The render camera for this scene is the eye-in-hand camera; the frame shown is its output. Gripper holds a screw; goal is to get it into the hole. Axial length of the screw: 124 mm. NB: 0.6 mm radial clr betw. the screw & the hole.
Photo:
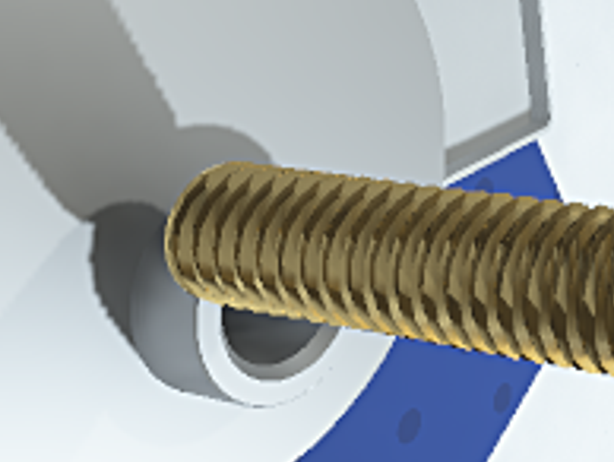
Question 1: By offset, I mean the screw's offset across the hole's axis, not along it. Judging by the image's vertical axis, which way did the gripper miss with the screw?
Up
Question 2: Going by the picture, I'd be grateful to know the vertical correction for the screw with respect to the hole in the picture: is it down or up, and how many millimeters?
Down, 8 mm
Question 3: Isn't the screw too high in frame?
Yes
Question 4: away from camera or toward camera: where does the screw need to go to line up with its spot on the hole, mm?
away from camera, 15 mm
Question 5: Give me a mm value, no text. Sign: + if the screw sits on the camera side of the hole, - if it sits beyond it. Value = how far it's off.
15
